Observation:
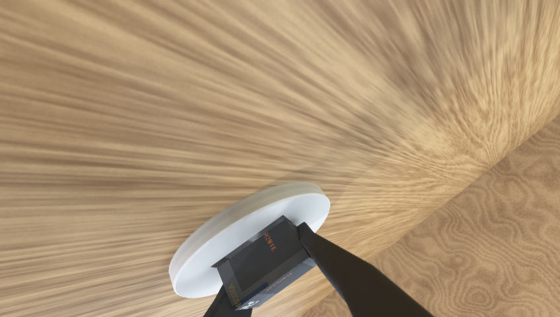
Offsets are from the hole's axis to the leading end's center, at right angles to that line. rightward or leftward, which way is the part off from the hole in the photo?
rightward
